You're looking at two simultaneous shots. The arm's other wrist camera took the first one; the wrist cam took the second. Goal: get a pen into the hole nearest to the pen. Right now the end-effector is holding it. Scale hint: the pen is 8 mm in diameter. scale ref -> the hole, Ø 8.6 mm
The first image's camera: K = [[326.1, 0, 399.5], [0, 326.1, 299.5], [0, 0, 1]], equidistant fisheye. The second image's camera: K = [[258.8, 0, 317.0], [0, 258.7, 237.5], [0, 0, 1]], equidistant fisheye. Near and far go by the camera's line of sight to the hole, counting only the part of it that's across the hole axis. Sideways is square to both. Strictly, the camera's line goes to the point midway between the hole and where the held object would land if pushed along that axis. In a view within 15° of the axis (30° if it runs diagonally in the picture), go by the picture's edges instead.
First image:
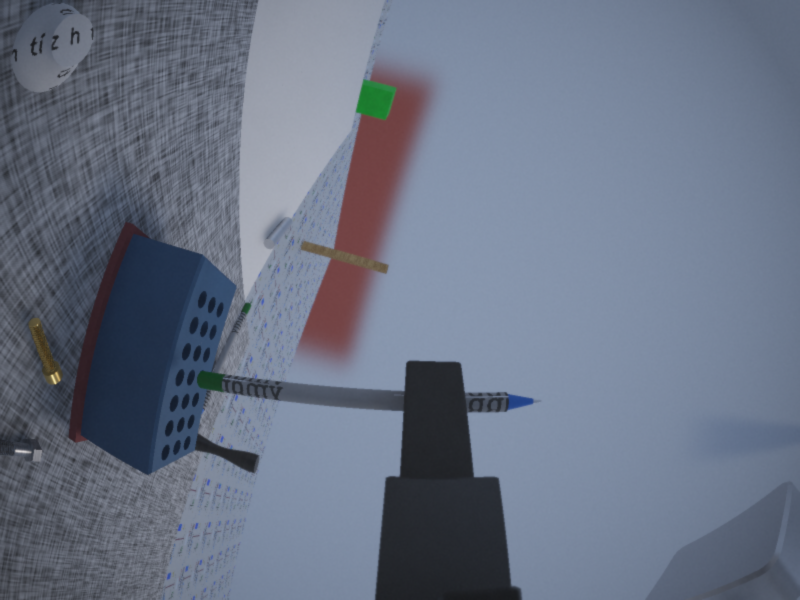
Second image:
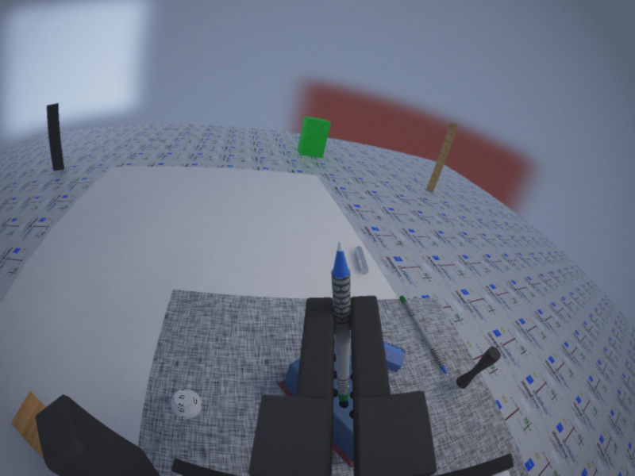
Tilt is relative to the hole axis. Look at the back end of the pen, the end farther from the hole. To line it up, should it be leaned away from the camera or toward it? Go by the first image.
Away
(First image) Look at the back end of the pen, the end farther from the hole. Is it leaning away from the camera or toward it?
Toward it
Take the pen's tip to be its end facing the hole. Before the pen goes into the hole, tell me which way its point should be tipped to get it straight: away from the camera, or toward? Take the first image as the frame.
Toward
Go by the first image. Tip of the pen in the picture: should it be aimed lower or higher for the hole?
higher
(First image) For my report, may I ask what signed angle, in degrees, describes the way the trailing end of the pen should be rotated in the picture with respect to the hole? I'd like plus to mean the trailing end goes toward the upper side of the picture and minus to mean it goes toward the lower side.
-8.8°
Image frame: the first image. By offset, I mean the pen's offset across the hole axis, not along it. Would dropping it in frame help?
Yes
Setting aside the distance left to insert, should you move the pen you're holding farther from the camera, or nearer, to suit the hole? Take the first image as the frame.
Farther
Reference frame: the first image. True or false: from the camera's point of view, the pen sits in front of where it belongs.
True
